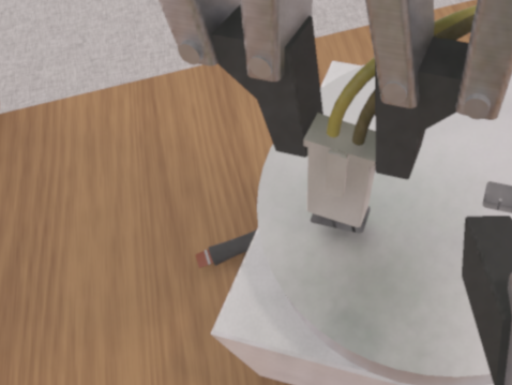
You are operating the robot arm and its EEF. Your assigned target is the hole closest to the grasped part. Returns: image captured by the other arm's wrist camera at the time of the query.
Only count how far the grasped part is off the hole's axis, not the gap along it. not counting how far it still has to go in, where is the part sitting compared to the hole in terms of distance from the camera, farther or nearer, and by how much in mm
nearer, 1.7 mm

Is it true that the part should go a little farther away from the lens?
Yes

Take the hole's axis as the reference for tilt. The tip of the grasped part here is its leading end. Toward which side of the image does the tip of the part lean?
Left

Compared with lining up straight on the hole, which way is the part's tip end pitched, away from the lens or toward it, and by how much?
Toward the lens, 2°

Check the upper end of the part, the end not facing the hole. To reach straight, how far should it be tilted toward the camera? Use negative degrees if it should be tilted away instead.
2°

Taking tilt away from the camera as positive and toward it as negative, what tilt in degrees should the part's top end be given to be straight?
-2°
